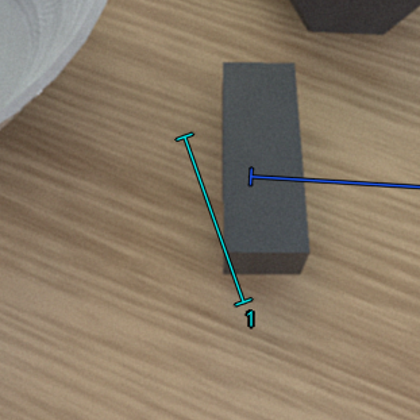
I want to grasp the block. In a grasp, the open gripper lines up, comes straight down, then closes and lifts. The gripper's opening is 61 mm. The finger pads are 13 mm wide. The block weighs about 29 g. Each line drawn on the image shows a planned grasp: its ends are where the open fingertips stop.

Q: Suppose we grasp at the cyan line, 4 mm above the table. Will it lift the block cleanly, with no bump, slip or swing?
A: No.
